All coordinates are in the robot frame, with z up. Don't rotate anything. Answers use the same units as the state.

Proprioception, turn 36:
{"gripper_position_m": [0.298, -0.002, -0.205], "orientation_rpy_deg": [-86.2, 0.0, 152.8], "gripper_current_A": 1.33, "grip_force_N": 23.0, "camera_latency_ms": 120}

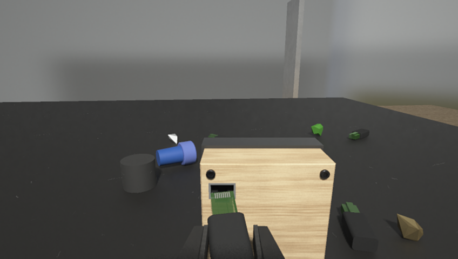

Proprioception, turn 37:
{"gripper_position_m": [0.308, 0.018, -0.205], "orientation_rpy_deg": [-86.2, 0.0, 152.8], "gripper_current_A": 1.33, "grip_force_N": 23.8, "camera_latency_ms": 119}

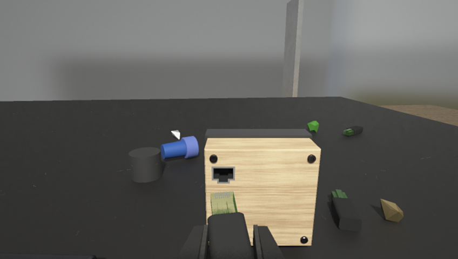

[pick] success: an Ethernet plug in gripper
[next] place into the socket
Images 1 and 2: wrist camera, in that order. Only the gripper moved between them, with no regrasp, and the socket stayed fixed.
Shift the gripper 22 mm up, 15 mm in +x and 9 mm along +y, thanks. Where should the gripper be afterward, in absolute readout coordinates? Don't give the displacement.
[0.323, 0.027, -0.183]
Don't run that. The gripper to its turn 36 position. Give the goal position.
[0.298, -0.002, -0.205]
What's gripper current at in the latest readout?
1.33 A
